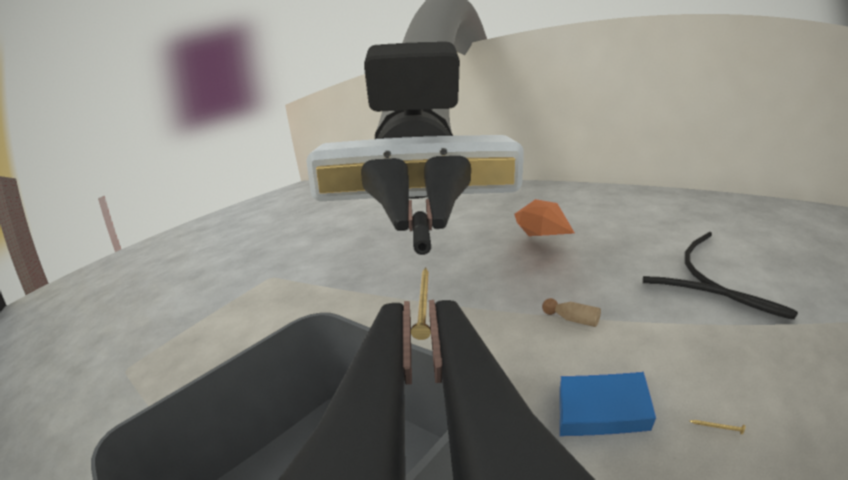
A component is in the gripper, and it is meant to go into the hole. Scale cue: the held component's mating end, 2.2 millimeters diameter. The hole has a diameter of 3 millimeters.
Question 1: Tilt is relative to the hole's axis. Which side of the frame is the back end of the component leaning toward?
Left

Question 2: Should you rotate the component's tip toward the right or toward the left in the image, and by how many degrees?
Toward the left, 5°

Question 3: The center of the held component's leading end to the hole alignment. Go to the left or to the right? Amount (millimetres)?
left, 0.5 mm

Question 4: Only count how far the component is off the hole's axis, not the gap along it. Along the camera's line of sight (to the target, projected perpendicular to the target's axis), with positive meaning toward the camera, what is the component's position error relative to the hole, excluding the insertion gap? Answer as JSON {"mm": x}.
{"mm": -1.1}

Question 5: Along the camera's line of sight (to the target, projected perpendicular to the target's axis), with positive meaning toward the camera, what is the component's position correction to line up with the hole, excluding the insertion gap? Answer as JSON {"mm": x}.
{"mm": 1.1}

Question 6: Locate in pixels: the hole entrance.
[422, 247]

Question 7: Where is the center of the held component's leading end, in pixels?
[425, 267]

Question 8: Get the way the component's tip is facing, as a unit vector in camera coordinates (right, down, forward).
[0.04, -0.42, 0.91]

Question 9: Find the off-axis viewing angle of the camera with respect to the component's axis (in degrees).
30 degrees

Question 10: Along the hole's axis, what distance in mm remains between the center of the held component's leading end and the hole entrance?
12.0 mm

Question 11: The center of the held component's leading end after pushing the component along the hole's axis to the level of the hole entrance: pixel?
[424, 250]

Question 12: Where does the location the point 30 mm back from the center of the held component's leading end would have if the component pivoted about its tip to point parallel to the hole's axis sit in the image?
[431, 329]
